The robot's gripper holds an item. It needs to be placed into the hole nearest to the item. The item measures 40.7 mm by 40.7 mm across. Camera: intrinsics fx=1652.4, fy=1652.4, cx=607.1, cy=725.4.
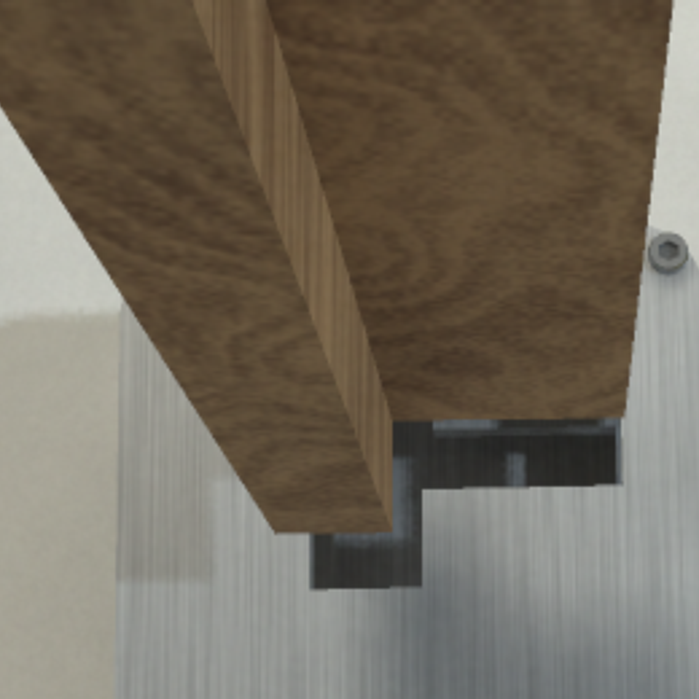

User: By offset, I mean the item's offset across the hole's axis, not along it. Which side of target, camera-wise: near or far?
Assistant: Near.

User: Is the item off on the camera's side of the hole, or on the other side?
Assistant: the camera's side

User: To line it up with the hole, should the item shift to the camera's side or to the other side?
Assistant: the other side
